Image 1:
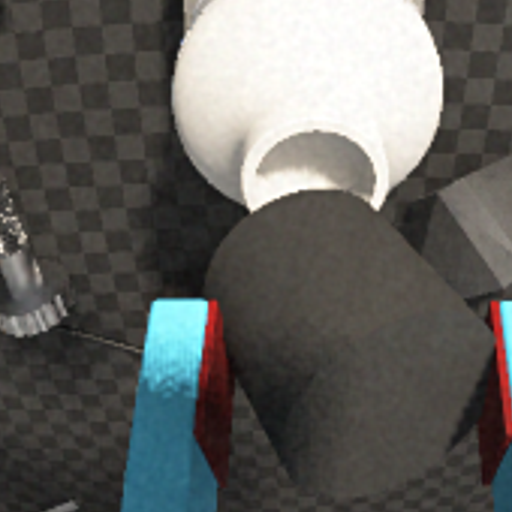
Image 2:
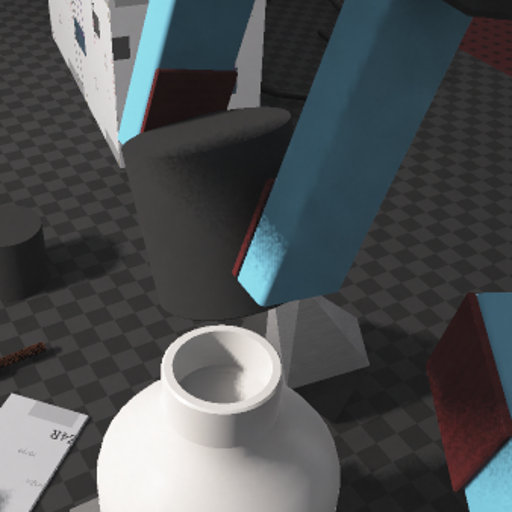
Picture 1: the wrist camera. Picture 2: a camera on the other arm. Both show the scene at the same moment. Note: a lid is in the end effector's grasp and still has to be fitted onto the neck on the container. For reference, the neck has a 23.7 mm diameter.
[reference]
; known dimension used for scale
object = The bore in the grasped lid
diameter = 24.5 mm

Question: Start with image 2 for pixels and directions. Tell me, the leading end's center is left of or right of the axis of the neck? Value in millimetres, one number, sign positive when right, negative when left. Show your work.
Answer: Leading end at (236, 284), neck at (222, 365)
Gap along the axis ≈ 22.7 mm
Pushed straight on, it lands at (232, 375)
Its miss has a component of 10.5 px right
Scale that way ≈ 5.21 px/mm
Offset = 10.5 / 5.21 = 2.0 mm
So: 2.0
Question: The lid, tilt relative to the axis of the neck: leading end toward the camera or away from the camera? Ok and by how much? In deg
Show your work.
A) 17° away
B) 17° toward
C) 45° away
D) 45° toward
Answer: If it were straight, the lid would be seen about 50° from end-on
It's seen about 67° from end-on
Its tail end leans 67 - 50 = 17° away from the camera, so its leading end points toward the camera
So: B
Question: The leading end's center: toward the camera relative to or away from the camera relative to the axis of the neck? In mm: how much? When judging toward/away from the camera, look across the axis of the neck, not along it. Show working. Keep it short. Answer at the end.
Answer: Image 2: leading end at (236, 284), neck at (222, 365)
Image 1: leading end at (300, 277), neck at (315, 184)
Let g be the gap along the axis, d the offset away from image 2's camera, and s the offset to the right in image 2
s ≈ 2.0 mm
In image 2 it looks 14.0 mm out along the axis: 0.69 g + 0.72 d - 0.01 s = 14.0
In image 1 it looks -3.2 mm across the axis (right is positive): 0.8 d - 0.6 s = -3.2
Solving: g = 22.9 mm, d = -2.5 mm
So: 2.5 mm toward
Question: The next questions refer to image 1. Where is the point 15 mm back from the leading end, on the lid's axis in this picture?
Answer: (349, 346)
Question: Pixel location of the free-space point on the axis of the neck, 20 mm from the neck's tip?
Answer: (322, 262)
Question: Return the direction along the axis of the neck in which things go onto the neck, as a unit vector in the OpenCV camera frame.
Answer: [-0.16, -0.65, 0.74]
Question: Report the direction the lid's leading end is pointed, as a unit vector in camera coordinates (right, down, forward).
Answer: [-0.50, -0.56, 0.66]
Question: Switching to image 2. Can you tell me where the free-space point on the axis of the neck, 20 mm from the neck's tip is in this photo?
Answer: (225, 286)
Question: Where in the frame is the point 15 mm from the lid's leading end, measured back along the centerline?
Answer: (220, 201)
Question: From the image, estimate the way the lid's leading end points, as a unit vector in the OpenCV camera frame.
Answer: [0.19, 0.90, 0.40]
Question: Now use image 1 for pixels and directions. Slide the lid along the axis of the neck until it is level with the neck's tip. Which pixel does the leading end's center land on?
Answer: (295, 186)
